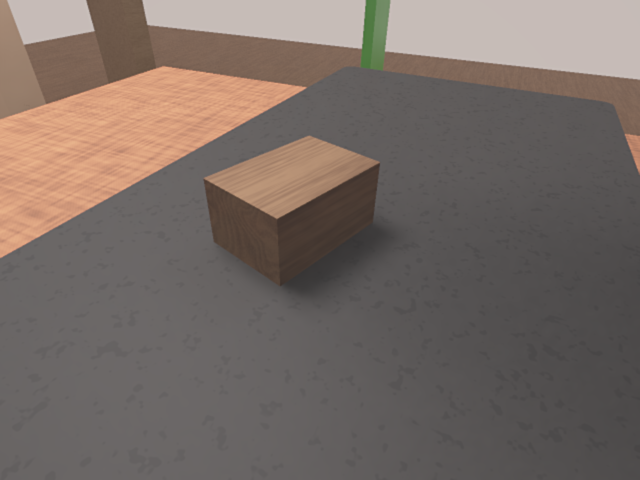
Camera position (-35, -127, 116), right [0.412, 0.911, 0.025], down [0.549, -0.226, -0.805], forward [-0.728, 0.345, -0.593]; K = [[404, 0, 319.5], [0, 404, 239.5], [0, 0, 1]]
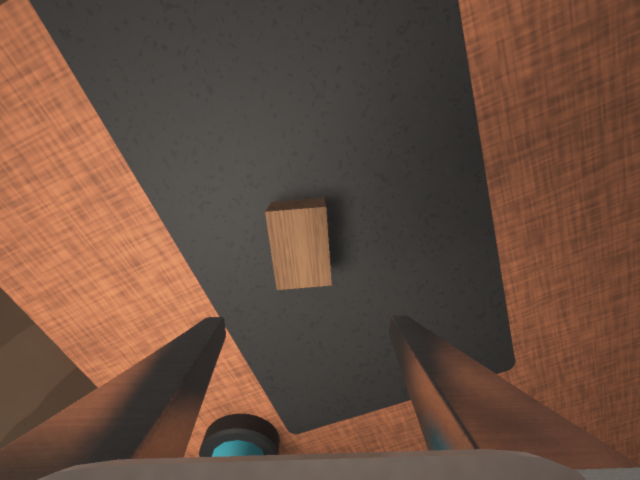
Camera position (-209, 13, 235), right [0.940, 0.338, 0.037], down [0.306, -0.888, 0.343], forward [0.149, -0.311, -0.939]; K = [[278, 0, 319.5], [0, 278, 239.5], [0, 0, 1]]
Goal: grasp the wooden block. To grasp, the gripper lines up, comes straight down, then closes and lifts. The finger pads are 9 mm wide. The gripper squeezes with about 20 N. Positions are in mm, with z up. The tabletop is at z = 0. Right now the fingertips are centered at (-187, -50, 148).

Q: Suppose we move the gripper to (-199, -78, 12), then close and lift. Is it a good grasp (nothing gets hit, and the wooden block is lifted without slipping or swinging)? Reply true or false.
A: false

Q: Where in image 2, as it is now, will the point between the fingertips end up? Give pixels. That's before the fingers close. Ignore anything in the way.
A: (285, 247)

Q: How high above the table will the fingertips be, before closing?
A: 12 mm

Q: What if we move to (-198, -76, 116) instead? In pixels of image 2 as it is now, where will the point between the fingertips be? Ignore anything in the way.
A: (271, 320)

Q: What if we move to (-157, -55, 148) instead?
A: (375, 355)

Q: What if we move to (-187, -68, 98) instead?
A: (298, 295)
